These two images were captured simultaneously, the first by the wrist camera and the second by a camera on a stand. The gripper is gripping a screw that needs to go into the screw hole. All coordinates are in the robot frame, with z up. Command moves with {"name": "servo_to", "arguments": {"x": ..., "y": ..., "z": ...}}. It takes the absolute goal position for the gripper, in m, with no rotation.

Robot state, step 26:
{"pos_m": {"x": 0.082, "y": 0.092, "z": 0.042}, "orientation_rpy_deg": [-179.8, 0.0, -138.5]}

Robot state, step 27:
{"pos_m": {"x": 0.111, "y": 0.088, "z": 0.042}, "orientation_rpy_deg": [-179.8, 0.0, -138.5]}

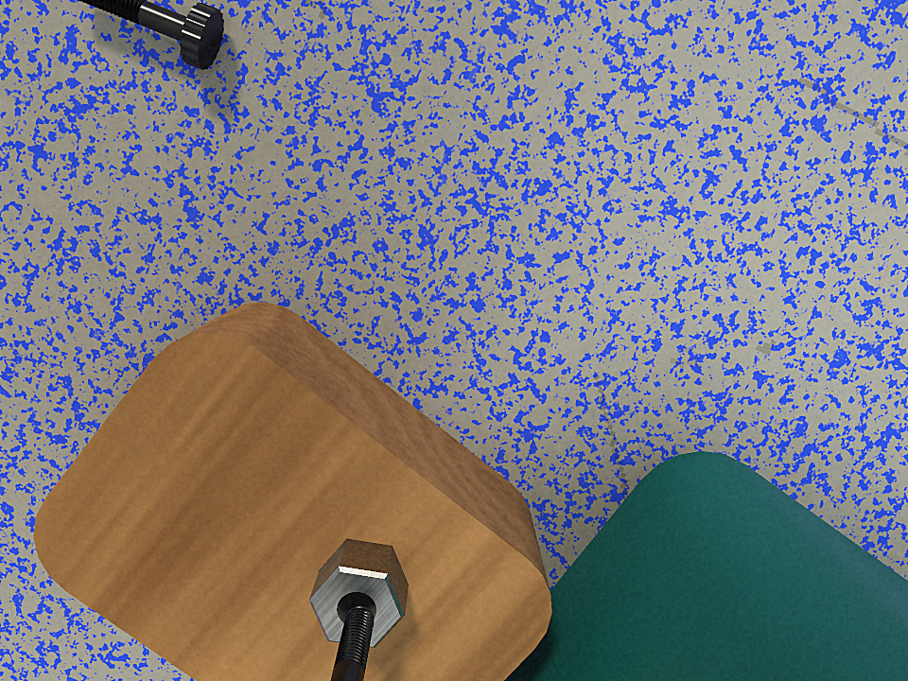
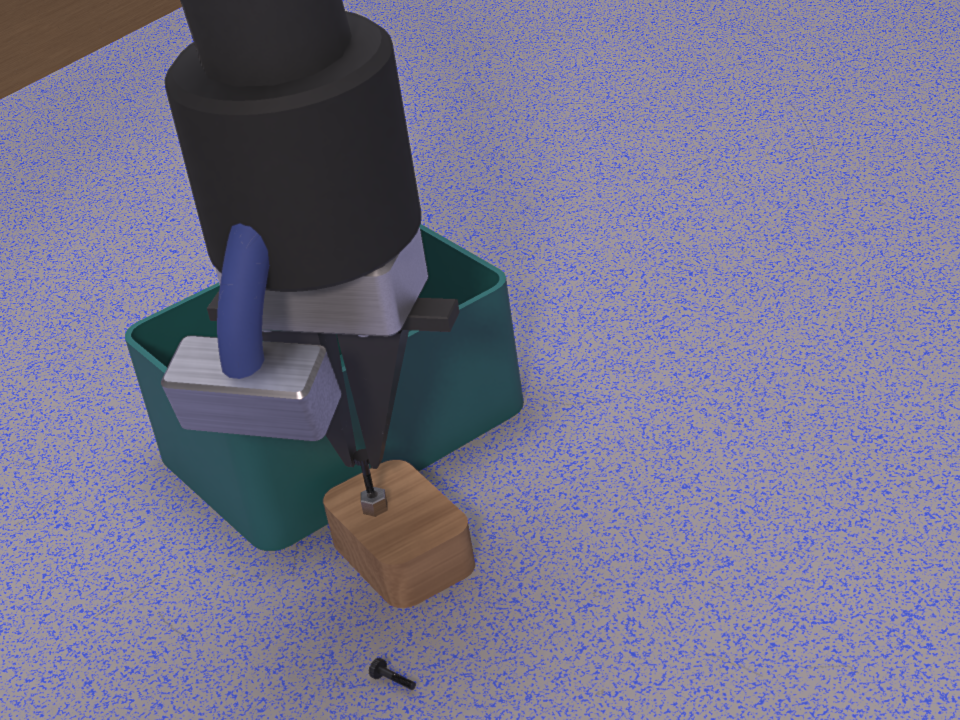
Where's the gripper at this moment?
{"x": 0.111, "y": 0.088, "z": 0.042}
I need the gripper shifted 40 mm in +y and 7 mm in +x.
{"name": "servo_to", "arguments": {"x": 0.118, "y": 0.128, "z": 0.042}}
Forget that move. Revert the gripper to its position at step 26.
{"name": "servo_to", "arguments": {"x": 0.082, "y": 0.092, "z": 0.042}}
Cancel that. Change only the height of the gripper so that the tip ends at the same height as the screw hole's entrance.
{"name": "servo_to", "arguments": {"x": 0.111, "y": 0.088, "z": 0.040}}
